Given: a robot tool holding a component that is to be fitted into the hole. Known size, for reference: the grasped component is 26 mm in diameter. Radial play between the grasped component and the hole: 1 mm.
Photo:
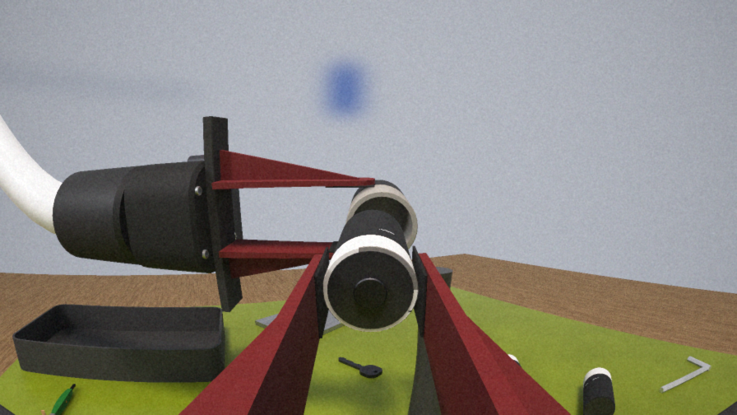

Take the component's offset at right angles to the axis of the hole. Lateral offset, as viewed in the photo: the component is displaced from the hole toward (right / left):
Left

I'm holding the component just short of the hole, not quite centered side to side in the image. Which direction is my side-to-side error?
Leftward.

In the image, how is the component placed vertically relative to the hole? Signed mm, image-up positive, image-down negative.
-2.0 mm

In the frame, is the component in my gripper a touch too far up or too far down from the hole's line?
down
